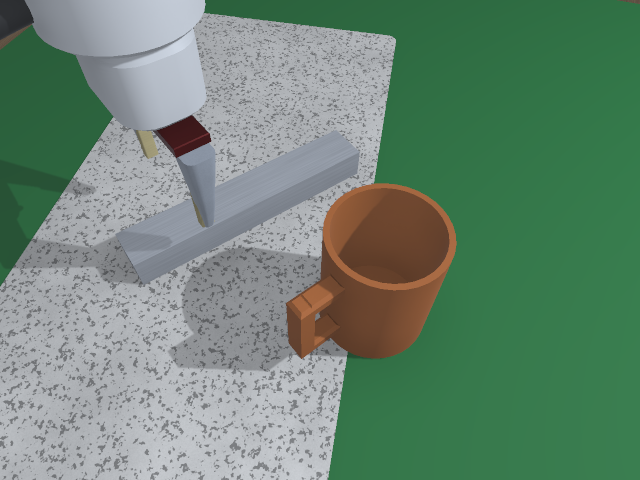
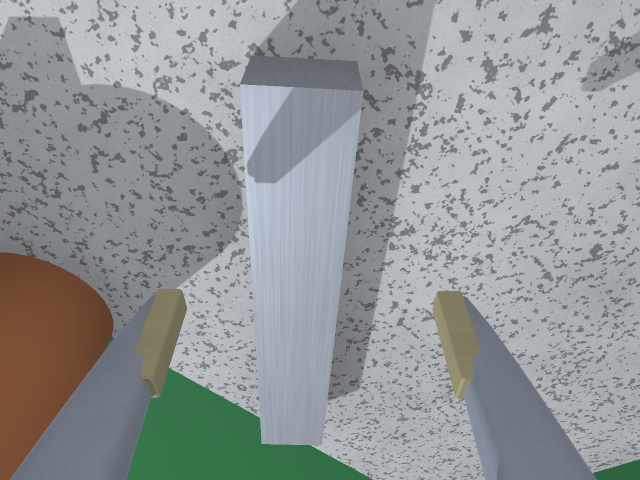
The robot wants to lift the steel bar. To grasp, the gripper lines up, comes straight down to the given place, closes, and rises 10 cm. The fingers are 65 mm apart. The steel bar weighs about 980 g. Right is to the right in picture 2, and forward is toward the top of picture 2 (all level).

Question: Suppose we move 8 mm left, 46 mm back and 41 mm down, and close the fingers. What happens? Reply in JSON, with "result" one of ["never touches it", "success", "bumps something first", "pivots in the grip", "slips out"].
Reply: {"result": "success"}

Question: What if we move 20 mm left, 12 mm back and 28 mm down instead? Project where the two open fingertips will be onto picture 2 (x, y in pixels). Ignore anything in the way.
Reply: (151, 260) and (350, 262)

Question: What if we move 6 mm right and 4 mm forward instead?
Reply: (206, 288) and (460, 289)

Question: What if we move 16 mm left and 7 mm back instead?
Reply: (129, 316) and (369, 318)

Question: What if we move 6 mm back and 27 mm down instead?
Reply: (209, 248) and (414, 249)

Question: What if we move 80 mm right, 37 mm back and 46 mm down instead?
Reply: (433, 278) and (598, 279)
